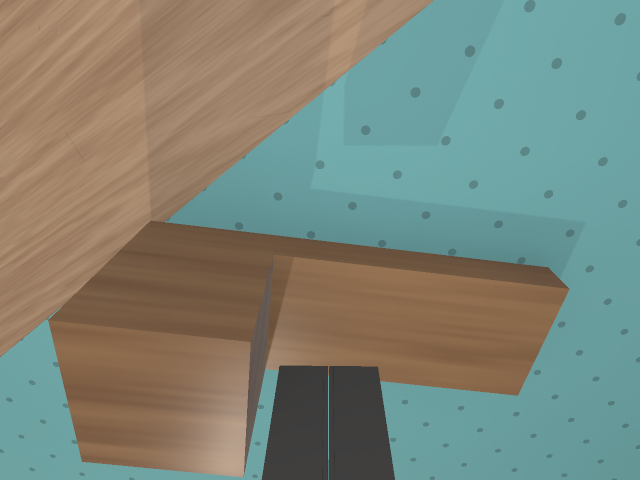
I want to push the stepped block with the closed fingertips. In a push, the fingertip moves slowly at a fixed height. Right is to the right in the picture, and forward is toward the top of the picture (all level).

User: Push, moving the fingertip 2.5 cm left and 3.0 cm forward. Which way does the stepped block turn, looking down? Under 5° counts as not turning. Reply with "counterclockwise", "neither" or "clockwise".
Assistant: counterclockwise
